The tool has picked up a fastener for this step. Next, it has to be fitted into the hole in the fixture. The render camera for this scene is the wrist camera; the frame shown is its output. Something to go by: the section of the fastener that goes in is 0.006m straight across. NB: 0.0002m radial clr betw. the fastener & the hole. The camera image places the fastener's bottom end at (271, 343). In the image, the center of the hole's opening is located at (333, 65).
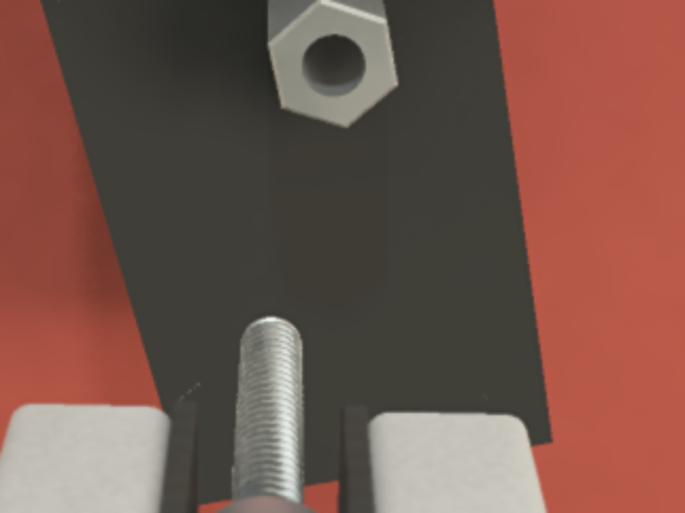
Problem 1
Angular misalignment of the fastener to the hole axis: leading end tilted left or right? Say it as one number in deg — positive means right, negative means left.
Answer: 1
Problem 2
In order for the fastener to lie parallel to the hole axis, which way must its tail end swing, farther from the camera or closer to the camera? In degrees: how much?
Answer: 2° farther
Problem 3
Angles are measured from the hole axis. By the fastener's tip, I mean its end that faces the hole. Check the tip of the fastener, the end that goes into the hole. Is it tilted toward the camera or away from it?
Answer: Away from it
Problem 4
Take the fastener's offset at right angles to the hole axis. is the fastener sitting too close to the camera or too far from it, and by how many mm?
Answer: too far from the camera, 21 mm
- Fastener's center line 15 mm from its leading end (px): (269, 423)
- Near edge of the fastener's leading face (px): (269, 316)
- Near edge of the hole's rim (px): (332, 34)
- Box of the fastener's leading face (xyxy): [241, 316, 301, 369]
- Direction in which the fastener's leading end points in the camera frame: [-0.01, -0.54, 0.84]
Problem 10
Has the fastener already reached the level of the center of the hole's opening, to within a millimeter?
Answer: No
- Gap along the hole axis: 1.7 cm
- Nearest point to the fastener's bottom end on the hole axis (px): (340, 134)
